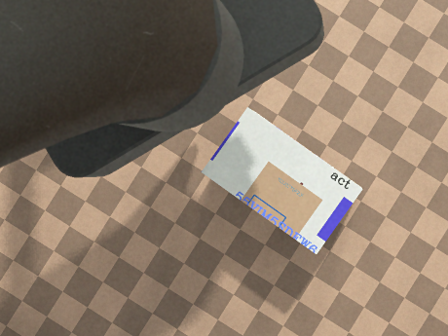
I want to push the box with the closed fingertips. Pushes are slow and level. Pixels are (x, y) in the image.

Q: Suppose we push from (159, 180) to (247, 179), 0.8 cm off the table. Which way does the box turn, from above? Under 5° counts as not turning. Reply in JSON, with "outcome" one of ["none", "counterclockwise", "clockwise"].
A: {"outcome": "clockwise"}
